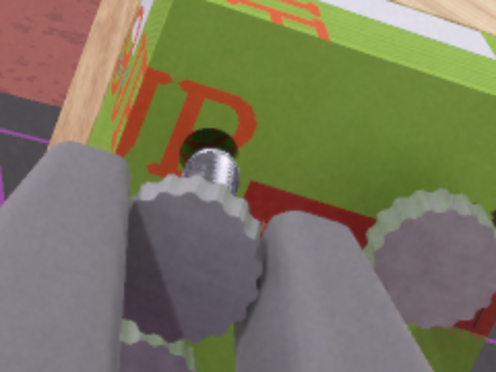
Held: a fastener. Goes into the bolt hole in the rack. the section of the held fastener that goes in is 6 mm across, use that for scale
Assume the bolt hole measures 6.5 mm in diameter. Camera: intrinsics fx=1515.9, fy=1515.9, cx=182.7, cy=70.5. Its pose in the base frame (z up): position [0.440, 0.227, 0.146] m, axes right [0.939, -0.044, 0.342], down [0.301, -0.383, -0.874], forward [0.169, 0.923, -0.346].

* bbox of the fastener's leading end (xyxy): [184, 148, 239, 201]
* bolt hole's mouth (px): (208, 154)
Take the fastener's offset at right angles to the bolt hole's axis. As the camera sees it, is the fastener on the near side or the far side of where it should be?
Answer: the near side
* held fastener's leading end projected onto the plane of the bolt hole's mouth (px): (208, 145)
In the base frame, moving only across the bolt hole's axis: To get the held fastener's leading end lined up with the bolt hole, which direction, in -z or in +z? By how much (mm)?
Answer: -z, 1 mm
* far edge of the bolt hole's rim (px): (212, 181)
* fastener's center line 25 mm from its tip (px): (181, 266)
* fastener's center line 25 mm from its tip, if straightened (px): (229, 300)
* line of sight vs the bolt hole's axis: 26°
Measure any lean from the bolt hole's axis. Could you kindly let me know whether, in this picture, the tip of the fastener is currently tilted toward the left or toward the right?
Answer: The tip is tilted toward the right.
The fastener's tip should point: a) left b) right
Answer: a
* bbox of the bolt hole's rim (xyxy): [179, 127, 238, 181]
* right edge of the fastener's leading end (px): (240, 172)
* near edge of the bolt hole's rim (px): (205, 128)
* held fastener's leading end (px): (212, 174)
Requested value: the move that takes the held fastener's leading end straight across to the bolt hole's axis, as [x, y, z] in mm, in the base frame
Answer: [0.4, 0.0, -1.0]
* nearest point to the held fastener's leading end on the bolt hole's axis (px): (212, 184)
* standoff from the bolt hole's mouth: 7 mm
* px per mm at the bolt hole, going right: 9.2
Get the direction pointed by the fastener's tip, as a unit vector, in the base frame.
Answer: [0.21, 0.98, -0.06]
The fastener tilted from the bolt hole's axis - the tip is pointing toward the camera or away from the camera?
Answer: away
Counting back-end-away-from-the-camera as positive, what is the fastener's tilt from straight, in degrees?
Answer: -9 degrees
